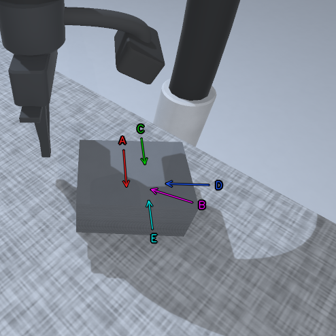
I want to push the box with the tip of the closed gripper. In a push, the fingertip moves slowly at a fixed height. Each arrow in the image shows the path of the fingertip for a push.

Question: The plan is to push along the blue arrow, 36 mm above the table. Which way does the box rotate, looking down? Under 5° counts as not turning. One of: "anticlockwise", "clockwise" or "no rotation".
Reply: no rotation
